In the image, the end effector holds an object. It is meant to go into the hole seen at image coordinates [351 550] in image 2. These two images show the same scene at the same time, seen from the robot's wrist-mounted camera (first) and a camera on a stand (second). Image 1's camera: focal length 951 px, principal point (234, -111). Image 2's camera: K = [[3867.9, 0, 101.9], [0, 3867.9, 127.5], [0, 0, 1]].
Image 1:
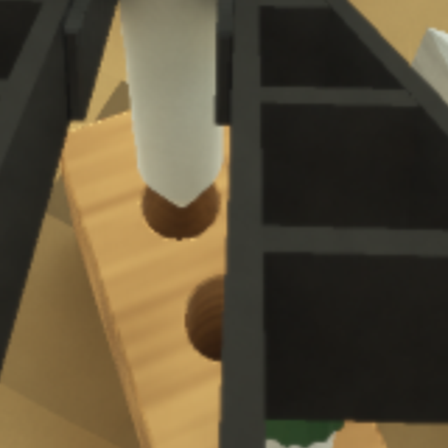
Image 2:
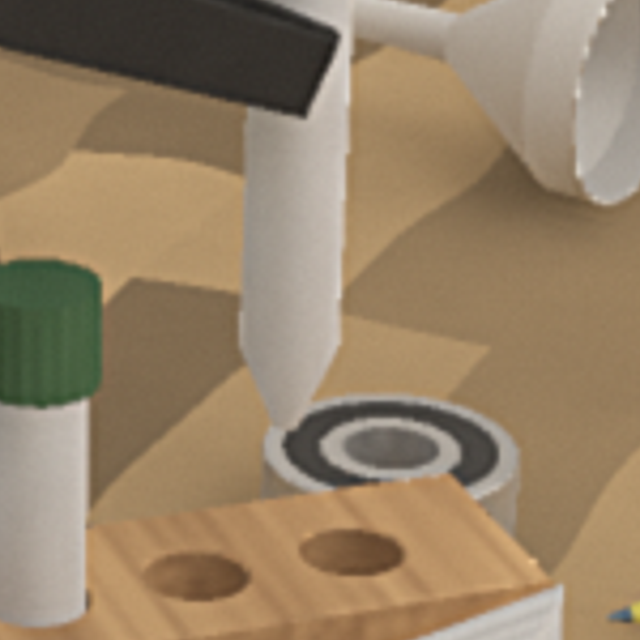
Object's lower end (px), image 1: (182, 197)
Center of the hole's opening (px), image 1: (180, 202)
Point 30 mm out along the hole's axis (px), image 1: (174, 101)
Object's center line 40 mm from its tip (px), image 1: (172, 33)
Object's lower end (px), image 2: (285, 424)
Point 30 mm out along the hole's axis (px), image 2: (361, 337)
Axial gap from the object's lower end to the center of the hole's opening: 18.0 mm
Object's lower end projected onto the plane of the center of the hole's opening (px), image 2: (280, 551)
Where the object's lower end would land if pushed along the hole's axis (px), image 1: (185, 252)
